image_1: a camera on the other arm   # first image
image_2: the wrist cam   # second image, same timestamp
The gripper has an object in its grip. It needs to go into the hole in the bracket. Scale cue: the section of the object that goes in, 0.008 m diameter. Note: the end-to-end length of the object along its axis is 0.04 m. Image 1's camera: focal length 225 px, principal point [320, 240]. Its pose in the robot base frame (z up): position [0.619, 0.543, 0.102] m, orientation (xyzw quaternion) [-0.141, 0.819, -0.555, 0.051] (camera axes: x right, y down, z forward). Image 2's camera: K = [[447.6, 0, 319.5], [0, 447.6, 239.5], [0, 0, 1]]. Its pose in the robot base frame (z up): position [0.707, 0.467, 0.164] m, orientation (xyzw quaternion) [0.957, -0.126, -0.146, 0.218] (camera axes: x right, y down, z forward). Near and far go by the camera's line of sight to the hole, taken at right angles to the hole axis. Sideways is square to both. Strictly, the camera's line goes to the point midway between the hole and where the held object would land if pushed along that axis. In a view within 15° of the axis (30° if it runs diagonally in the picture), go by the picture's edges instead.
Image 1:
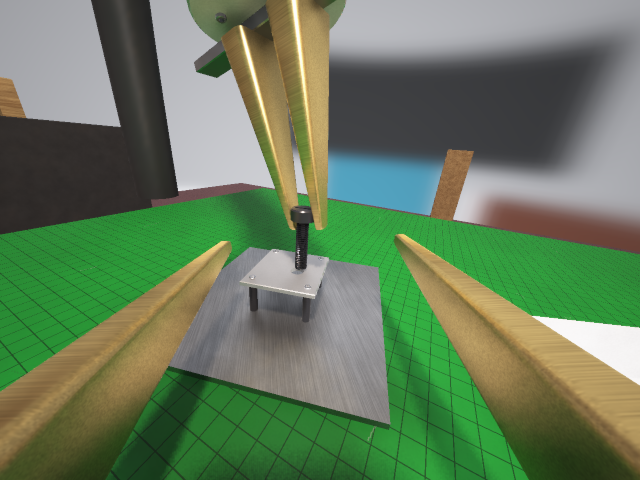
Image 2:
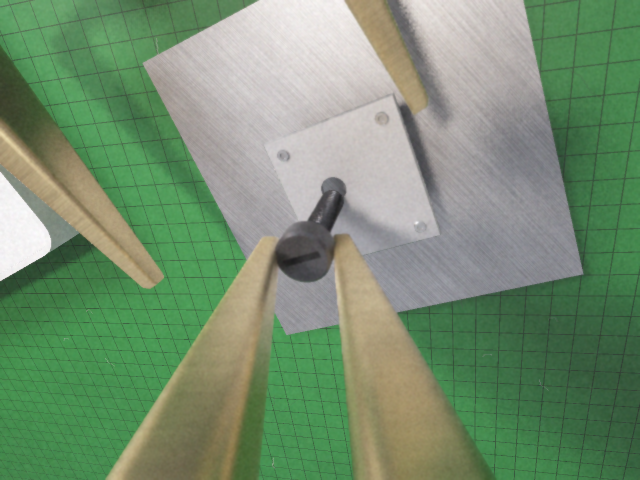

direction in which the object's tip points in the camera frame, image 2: [0.22, -0.45, 0.86]
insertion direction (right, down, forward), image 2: [0.22, -0.45, 0.86]
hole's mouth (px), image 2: [333, 189]
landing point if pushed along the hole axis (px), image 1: [300, 268]
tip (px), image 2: [332, 200]
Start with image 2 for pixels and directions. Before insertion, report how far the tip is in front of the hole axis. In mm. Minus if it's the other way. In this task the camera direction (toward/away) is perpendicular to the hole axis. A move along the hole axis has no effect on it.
-3.1
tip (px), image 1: [300, 267]
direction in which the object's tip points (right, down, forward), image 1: [-0.07, 0.92, 0.38]
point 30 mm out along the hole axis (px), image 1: [298, 227]
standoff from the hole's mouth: 1.2 mm
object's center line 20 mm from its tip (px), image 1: [302, 239]
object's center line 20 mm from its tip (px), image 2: [319, 225]
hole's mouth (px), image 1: [297, 270]
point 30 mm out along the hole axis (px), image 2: [312, 228]
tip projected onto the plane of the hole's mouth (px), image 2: [333, 199]
